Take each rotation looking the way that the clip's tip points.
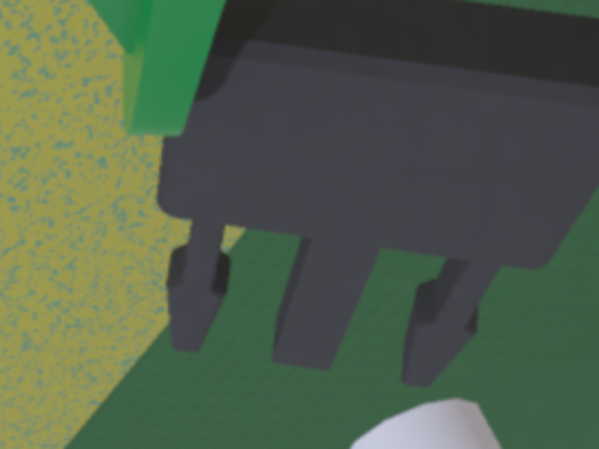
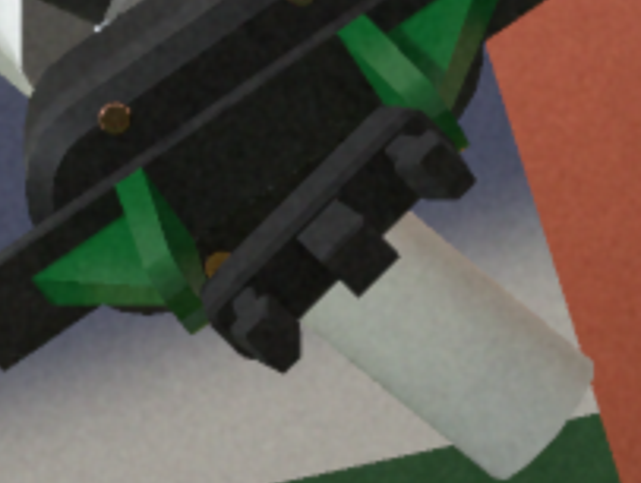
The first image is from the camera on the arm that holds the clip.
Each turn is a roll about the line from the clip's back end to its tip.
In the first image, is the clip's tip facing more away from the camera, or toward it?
away
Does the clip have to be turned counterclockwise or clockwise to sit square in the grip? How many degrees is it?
counterclockwise, 10°
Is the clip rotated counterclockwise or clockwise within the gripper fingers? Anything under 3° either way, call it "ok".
clockwise
